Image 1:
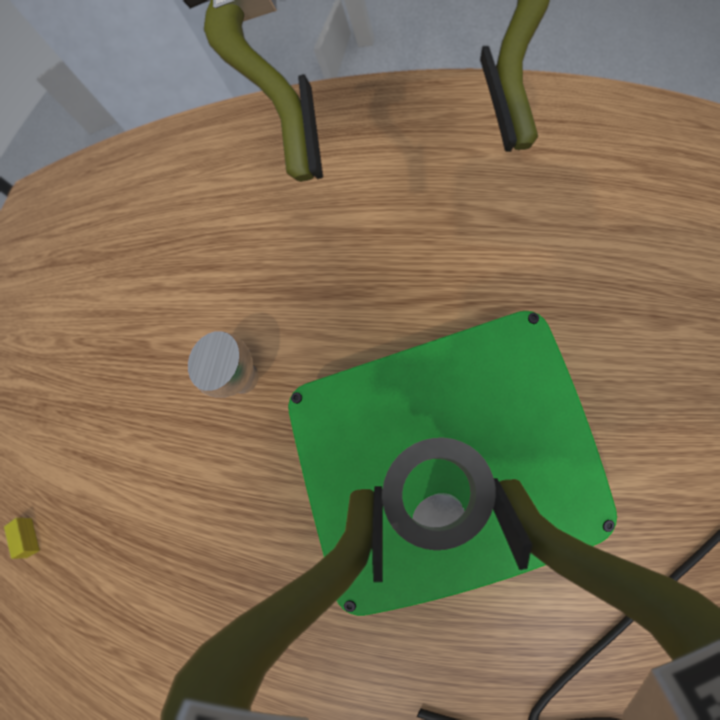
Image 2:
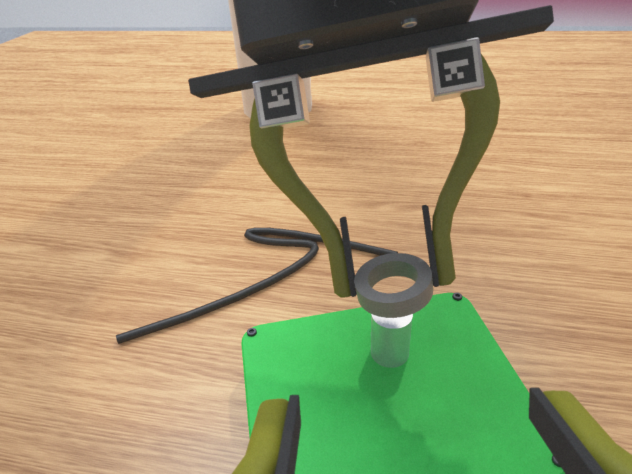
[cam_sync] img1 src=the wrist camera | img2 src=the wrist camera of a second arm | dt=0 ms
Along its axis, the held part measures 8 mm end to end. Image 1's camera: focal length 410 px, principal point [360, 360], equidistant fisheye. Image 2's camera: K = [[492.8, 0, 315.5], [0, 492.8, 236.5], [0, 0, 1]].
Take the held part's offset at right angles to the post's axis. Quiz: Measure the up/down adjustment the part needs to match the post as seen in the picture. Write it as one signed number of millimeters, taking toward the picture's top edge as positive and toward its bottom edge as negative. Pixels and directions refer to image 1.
-9.5 mm
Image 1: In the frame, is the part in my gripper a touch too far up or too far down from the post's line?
up
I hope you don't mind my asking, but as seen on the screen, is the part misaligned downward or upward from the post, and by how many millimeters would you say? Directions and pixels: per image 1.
Upward, 9.5 mm
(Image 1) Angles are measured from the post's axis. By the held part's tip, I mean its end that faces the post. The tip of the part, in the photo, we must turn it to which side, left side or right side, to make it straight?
right
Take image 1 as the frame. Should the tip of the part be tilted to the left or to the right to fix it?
The tip should be tilted to the right.
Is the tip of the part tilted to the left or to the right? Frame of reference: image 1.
The tip is tilted to the left.
